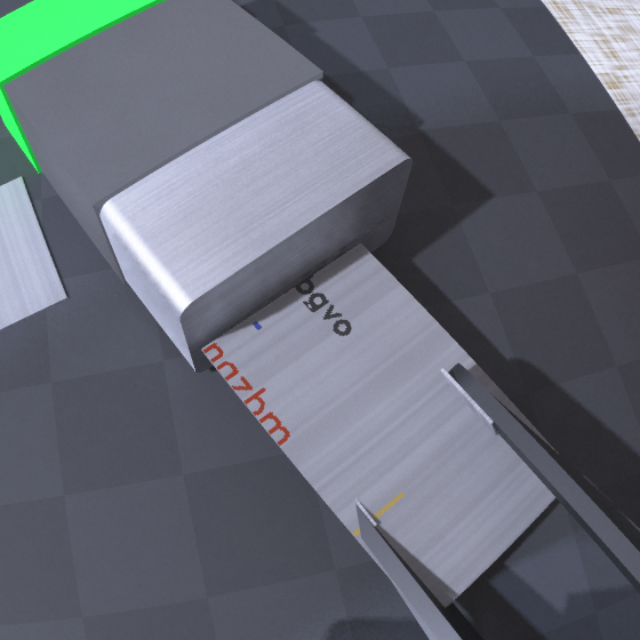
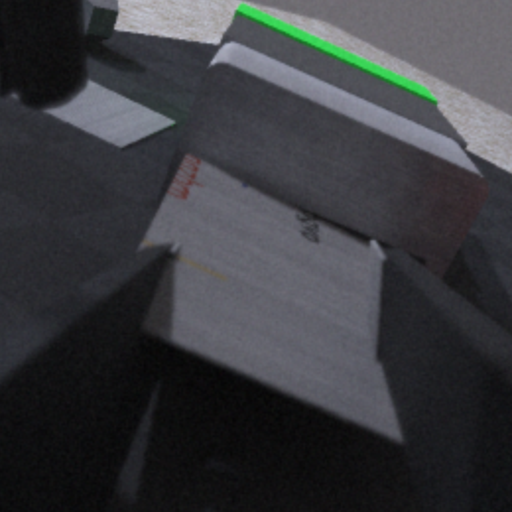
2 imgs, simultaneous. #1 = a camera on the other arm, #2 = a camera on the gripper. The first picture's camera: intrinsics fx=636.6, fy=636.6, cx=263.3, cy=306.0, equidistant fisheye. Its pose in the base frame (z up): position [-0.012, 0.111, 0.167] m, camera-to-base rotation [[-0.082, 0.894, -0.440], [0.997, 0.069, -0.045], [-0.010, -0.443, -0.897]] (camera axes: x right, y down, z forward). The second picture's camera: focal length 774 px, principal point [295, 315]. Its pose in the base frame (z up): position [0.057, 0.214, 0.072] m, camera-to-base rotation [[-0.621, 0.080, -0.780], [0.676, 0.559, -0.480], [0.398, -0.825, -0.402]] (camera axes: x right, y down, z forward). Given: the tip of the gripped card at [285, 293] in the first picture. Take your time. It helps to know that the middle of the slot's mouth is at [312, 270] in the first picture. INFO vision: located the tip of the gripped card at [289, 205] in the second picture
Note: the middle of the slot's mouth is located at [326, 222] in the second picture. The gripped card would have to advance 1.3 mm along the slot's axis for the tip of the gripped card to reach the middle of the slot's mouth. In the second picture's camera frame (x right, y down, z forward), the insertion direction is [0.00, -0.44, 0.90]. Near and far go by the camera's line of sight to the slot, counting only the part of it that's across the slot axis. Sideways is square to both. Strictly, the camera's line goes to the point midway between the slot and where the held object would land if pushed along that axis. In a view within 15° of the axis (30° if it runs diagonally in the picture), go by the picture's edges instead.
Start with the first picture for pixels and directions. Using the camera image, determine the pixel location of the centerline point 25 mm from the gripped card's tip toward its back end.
[347, 363]
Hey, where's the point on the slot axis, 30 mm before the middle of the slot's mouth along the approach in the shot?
[386, 350]
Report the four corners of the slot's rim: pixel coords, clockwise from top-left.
[232, 324], [384, 218], [383, 221], [232, 327]
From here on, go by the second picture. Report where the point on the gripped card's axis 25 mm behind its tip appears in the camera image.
[288, 241]
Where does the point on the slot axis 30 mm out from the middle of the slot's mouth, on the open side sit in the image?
[331, 269]
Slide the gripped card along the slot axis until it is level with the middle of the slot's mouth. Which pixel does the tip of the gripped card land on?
[289, 203]
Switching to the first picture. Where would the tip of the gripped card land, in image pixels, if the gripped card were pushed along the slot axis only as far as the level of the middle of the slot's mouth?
[282, 289]
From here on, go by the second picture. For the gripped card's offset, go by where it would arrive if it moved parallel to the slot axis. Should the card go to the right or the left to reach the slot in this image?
The right
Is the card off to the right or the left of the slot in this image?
The left
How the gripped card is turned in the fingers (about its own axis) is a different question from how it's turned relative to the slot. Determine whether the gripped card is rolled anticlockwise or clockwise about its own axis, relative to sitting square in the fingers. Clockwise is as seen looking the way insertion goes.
clockwise
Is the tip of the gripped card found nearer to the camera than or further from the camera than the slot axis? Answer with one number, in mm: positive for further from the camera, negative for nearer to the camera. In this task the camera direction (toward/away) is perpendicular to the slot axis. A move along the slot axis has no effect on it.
-5.3
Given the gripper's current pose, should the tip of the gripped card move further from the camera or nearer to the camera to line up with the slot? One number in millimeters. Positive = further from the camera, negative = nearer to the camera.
5.3
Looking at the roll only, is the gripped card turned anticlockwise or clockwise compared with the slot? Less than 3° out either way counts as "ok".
clockwise
